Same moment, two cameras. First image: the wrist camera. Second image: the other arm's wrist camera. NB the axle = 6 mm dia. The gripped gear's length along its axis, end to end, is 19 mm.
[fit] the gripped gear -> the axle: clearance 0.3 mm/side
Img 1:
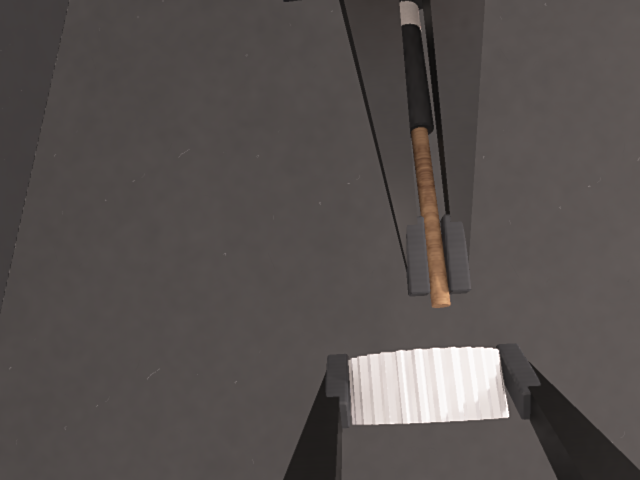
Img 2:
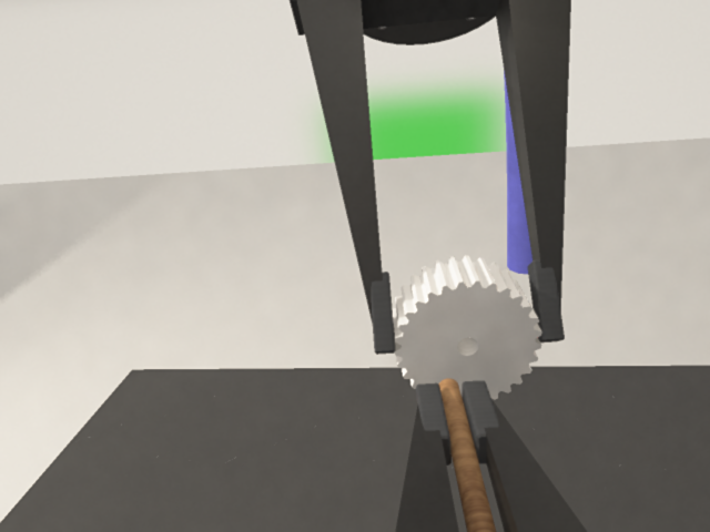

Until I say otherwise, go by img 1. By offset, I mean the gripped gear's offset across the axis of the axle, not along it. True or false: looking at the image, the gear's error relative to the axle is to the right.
False

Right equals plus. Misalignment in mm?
-7.9 mm

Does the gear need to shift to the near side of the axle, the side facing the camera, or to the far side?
far

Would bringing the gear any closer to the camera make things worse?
Yes

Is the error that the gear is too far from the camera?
No
